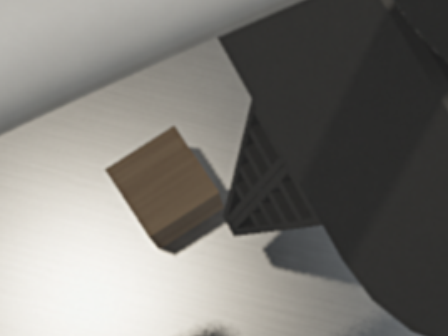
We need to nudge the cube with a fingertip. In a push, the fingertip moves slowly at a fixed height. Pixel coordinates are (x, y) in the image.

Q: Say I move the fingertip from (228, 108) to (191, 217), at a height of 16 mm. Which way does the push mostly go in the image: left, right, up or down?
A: down

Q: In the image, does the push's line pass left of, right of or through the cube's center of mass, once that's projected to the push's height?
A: Right of it

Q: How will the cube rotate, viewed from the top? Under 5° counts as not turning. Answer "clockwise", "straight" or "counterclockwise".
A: clockwise
